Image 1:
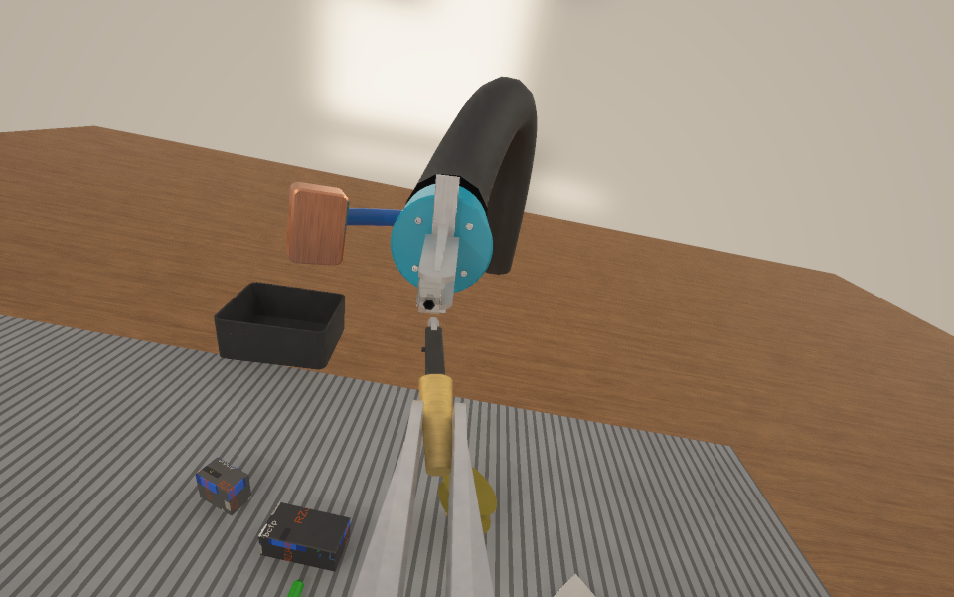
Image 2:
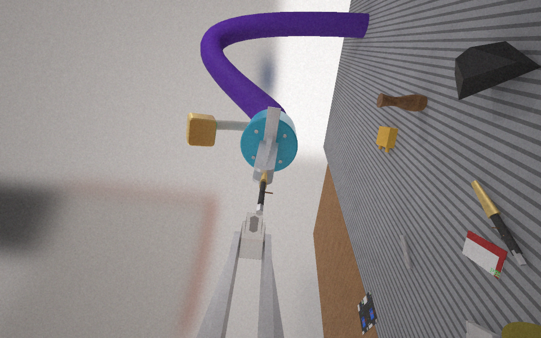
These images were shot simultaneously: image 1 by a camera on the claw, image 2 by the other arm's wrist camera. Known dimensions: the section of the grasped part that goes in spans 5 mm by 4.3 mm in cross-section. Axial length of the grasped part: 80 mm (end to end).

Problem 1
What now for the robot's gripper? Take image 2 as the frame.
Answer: Swing the grasped part's back end 4.8° toward the camera, pivoting on its tip. Shift the grasped part 2.6 mm left and 3.0 mm toward the camera. Then guide it straight in.
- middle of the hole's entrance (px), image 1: (429, 305)
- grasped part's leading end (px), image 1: (433, 321)
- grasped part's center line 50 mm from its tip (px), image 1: (436, 395)
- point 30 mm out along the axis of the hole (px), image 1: (423, 336)
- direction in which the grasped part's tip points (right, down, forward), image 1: [-0.12, -0.43, 0.89]
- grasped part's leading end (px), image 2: (259, 212)
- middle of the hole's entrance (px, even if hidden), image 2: (254, 219)
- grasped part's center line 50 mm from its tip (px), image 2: (263, 181)
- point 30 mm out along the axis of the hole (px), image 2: (257, 192)
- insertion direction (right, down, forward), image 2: [0.00, 0.43, -0.90]
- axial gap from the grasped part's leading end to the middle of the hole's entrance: 11.0 mm
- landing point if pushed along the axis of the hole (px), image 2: (258, 224)
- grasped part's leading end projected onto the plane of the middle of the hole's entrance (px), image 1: (434, 311)
